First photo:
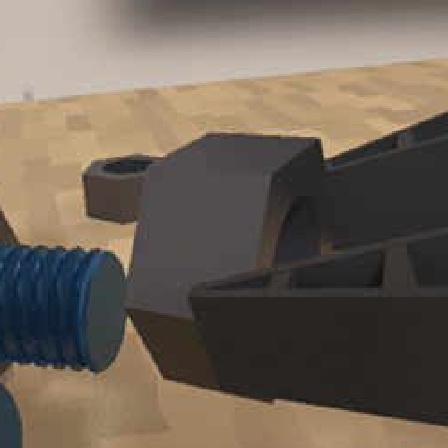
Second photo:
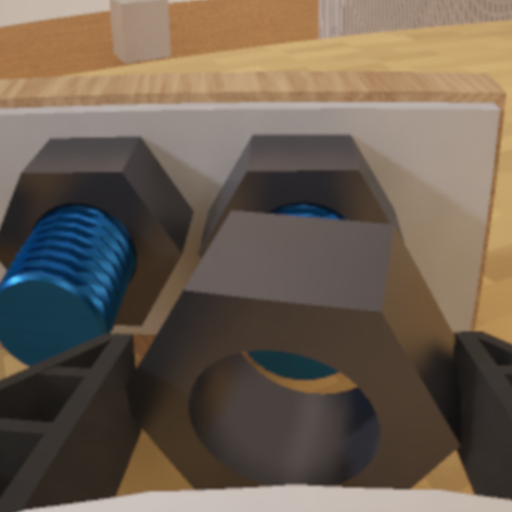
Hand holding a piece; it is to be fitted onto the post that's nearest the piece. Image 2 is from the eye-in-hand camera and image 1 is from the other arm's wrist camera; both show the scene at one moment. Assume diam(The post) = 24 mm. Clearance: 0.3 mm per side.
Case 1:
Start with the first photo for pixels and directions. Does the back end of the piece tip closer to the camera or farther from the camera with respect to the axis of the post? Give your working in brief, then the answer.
If it were straight, the piece would be seen about 75° from end-on
It's seen about 64° from end-on
Its back end leans 75 - 64 = 11° closer to the camera, so its leading end points farther from the camera
=> closer
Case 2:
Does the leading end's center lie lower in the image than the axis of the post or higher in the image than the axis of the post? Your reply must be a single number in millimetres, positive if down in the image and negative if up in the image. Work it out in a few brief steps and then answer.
Leading end at (185, 254), post at (108, 311)
Gap along the axis ≈ 15.5 mm
Pushed straight on, it lands at (103, 250)
Its miss has a component of 60.9 px up in the image
Scale that way ≈ 5.39 px/mm
Offset = 60.9 / 5.39 = 11.3 mm
=> -11.3
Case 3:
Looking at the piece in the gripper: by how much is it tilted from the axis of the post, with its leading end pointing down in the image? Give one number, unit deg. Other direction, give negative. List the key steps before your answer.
Leading end at (185, 254)
10 mm back along its center line: (237, 262)
If it were straight, that would be at (241, 257)
The difference has a component of 4.8 px down in the image
At about 5.86 px/mm, that's 4.8 / 5.86 = 0.8 mm
Its back end leans asin(0.8 / 10) = 5° that way, so its leading end points up in the image
=> -5
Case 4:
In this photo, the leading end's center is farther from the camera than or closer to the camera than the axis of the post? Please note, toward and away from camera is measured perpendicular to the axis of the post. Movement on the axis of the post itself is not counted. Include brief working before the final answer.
The first photo: leading end at (185, 254), post at (108, 311)
The second photo: leading end at (310, 331), post at (305, 334)
Let g be the gap along the axis, d the offset away from the first photo's camera, and s the offset downward in the first photo
s ≈ -11.3 mm
In the first photo it looks 12.6 mm out along the axis: 0.94 g + 0.35 d + 0.01 s = 12.6
In the second photo it looks 0.8 mm across the axis (right is positive): 0.89 d - 0.45 s = 0.8
Solving: g = 15.3 mm, d = -4.8 mm
=> closer
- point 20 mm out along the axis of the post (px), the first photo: (212, 320)
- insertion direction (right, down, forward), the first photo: [-0.95, -0.07, 0.32]
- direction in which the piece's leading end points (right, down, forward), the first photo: [-0.86, -0.15, 0.48]
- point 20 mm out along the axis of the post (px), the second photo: (307, 412)
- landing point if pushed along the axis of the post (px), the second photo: (308, 275)
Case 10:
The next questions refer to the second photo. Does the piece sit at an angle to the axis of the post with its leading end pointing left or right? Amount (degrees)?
right, 11°
